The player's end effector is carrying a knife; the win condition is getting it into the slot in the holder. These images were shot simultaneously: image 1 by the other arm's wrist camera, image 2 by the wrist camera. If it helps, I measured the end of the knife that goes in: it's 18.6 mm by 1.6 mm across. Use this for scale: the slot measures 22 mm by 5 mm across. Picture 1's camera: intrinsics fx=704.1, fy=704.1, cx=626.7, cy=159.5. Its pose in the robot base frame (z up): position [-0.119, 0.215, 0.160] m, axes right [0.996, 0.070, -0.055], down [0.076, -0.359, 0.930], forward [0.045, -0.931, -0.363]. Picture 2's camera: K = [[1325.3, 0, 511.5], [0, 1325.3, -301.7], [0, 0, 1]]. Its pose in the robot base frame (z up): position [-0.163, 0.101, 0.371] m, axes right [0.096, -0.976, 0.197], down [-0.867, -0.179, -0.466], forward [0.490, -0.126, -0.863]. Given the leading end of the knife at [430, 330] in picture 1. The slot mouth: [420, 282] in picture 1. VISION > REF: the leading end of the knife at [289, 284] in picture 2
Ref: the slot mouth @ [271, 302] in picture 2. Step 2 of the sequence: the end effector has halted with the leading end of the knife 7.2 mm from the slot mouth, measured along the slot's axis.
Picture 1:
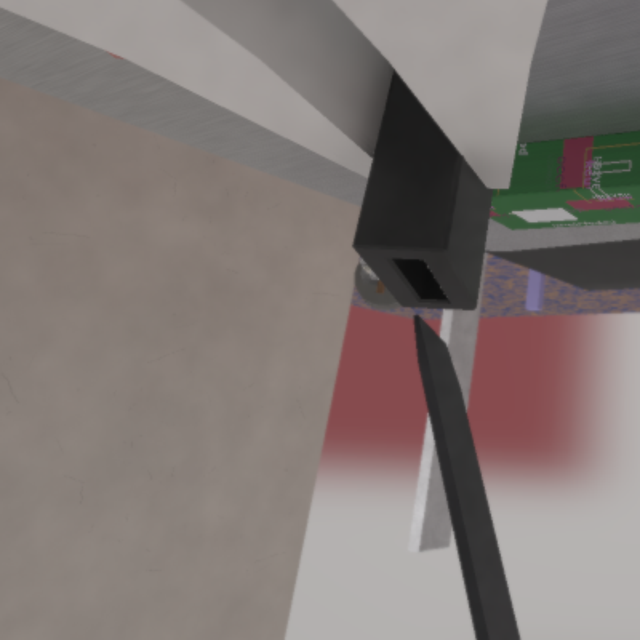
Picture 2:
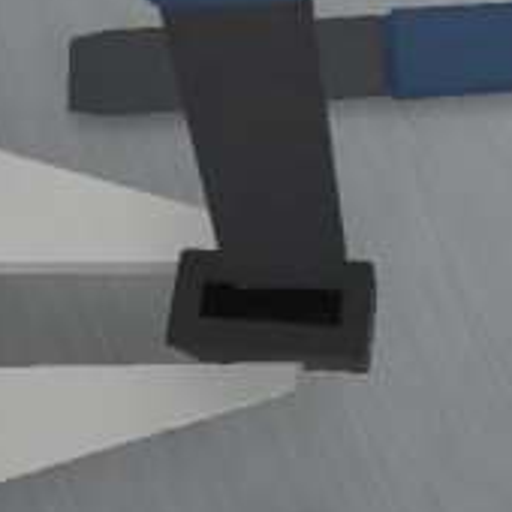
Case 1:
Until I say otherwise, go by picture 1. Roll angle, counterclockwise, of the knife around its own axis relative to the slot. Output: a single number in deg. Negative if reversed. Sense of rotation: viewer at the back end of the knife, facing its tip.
6
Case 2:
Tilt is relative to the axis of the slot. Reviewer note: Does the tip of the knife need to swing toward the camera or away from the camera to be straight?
The tip needs to swing 11° toward the camera.
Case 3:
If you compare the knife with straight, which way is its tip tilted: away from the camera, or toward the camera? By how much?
Away from the camera, 11 degrees
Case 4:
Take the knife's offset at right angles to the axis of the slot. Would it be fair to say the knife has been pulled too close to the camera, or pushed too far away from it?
pushed
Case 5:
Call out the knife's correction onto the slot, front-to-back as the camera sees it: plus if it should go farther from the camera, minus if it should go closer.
-2.4 mm
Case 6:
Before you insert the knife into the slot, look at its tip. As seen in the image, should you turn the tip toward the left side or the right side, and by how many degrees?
The right side, 20 degrees
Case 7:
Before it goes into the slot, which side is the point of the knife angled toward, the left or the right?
It's angled toward the left.
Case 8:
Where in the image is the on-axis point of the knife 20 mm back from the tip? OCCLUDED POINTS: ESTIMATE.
[457, 449]
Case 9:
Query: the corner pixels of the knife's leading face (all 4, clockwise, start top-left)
[413, 315], [418, 314], [446, 343], [441, 345]
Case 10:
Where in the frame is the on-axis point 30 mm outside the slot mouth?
[385, 477]
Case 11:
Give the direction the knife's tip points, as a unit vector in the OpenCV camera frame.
[-0.35, -0.79, 0.51]
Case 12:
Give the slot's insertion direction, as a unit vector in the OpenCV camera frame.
[0.04, -0.88, 0.48]
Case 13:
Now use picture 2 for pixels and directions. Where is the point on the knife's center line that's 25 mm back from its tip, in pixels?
[272, 194]
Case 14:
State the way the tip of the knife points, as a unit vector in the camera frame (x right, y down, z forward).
[-0.01, 0.79, 0.62]
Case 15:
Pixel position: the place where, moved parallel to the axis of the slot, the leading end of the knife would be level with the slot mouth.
[292, 289]
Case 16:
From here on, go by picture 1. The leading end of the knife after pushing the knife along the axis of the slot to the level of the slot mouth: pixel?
[437, 289]
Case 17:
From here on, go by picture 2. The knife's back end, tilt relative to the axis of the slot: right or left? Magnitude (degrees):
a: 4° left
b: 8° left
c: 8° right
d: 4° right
a
